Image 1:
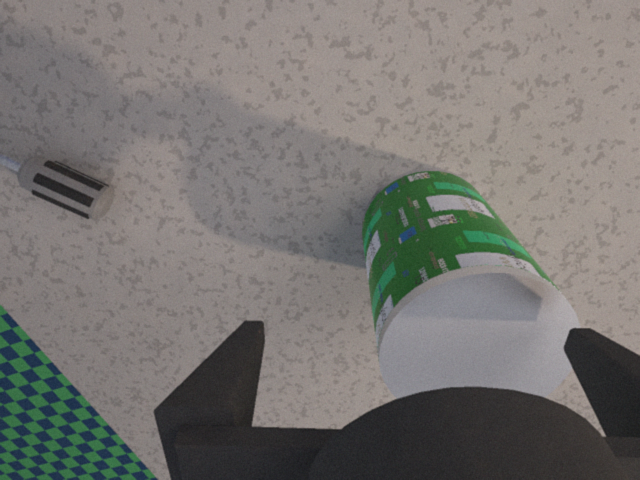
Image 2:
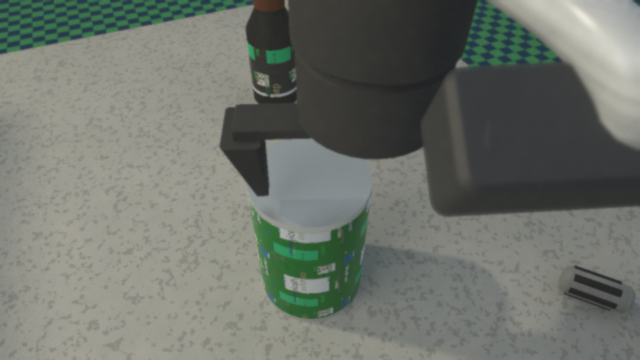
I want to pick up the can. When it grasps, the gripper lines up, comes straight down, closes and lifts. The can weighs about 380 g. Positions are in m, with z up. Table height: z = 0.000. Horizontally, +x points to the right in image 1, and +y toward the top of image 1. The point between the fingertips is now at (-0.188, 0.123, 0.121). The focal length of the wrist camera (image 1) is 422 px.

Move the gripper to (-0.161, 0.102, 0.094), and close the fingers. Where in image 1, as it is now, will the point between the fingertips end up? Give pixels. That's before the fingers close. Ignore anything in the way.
(465, 329)

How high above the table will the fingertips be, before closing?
0.094 m

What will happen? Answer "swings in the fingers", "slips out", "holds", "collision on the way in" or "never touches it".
holds

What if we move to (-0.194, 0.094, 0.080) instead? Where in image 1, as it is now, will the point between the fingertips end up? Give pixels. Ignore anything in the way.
(379, 322)

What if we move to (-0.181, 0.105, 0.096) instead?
(418, 327)
